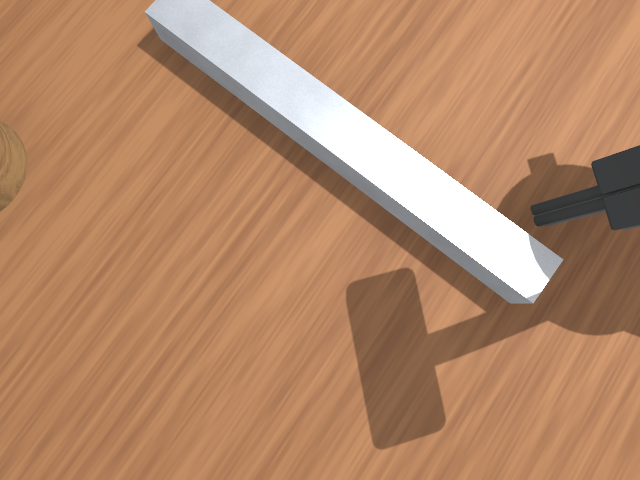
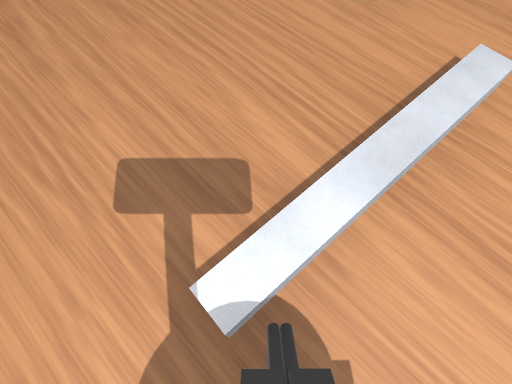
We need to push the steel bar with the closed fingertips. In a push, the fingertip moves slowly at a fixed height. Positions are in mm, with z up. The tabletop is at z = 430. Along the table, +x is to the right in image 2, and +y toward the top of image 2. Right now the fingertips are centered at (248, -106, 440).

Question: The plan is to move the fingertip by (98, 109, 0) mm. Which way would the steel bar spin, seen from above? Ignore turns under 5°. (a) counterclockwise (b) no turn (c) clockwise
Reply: b
